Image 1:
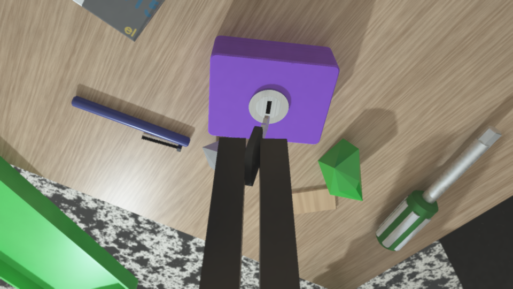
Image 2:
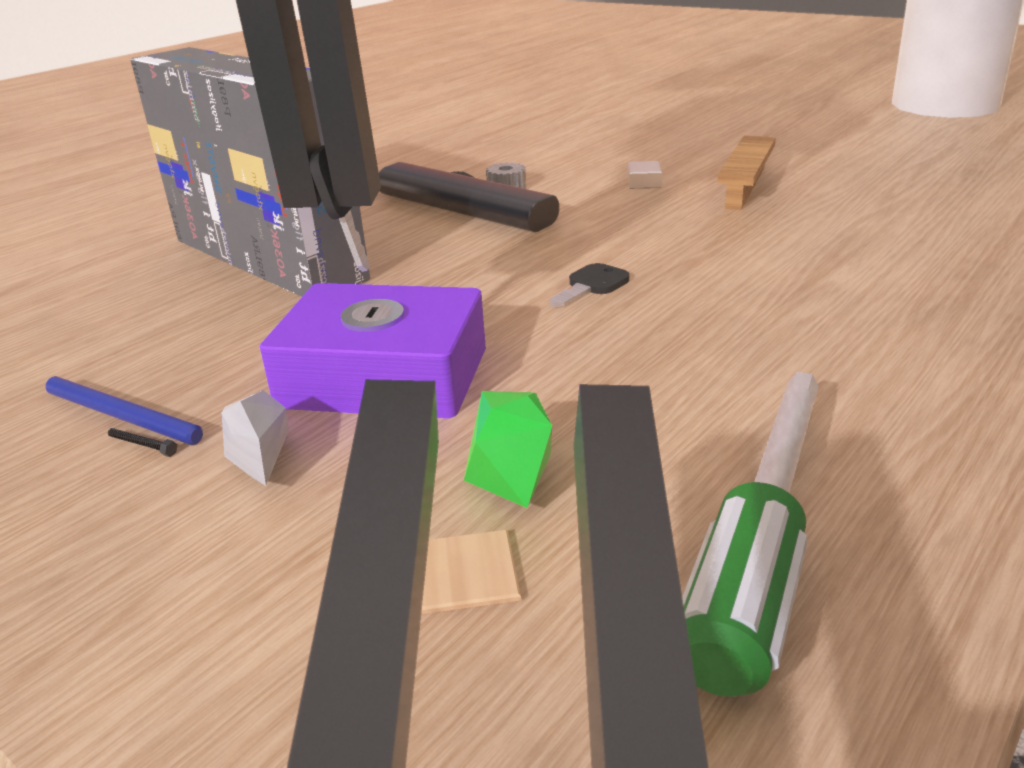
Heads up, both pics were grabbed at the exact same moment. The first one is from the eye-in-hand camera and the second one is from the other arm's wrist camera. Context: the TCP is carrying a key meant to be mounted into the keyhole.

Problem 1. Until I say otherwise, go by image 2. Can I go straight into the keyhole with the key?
No. Swing the key's back end 11 deg right and 6 deg toward the camera, pivoting on its leading end. Turn it 5 deg clockwise, as seen from its back end. Move the key 3.3 mm toward the camera. Then slide it straight in.
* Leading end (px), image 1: (267, 117)
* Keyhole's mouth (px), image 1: (268, 107)
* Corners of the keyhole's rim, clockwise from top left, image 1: (267, 100), (272, 101), (269, 114), (265, 113)
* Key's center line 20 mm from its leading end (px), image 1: (259, 141)
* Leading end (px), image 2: (365, 269)
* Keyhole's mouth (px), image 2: (372, 312)
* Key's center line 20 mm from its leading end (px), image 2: (344, 213)
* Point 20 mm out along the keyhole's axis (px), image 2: (363, 257)
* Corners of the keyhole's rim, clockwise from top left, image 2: (372, 307), (379, 307), (371, 317), (364, 317)
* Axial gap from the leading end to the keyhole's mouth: 14.2 mm
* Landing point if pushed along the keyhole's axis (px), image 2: (371, 308)
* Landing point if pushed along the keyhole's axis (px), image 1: (267, 102)
